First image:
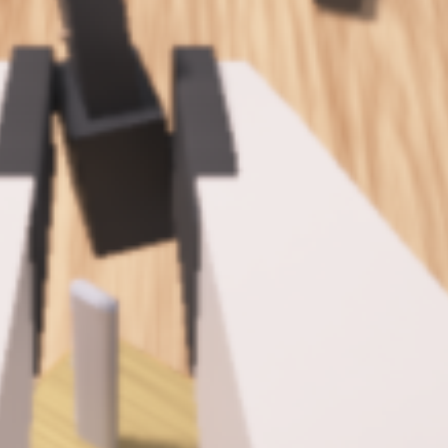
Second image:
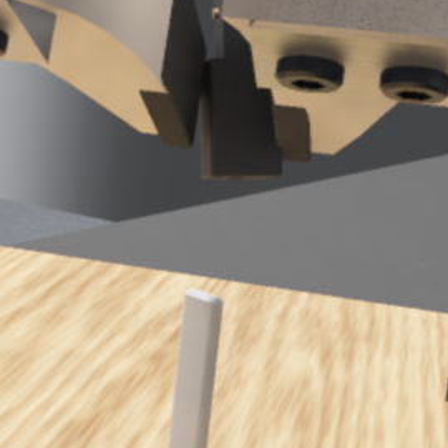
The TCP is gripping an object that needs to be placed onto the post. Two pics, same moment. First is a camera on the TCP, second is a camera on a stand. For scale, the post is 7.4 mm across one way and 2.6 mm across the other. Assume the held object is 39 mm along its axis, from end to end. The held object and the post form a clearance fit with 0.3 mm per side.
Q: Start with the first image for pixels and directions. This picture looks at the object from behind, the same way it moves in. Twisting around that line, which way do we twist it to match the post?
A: Counterclockwise.

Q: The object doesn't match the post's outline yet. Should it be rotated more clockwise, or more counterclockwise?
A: It should be rotated more counterclockwise.

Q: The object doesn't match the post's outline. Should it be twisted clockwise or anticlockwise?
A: anticlockwise

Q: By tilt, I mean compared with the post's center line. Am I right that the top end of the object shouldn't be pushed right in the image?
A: No

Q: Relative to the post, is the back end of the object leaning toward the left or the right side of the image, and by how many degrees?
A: Toward the left side, 8 degrees

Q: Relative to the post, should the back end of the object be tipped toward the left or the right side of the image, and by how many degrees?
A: Toward the right side, 8 degrees

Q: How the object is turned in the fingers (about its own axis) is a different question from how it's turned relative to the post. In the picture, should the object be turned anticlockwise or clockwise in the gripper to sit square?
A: clockwise

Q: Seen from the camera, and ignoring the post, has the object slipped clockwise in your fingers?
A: No

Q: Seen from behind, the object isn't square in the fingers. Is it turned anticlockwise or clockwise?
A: anticlockwise

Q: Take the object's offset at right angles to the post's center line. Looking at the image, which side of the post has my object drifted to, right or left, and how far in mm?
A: Right, 3.7 mm

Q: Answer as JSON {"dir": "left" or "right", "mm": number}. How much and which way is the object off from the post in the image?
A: {"dir": "right", "mm": 3.7}

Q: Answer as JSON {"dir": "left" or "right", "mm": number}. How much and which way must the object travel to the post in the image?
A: {"dir": "left", "mm": 3.7}

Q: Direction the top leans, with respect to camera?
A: Away from the camera.

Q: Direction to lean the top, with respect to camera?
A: Toward the camera.

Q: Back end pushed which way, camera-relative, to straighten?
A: Toward the camera.

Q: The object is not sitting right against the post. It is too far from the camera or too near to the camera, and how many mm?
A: Too near to the camera, by 2.9 mm.

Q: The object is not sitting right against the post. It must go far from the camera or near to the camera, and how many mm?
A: Far from the camera, by 2.9 mm.

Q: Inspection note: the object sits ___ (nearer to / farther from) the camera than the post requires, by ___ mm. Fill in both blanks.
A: Nearer to, 2.9 mm
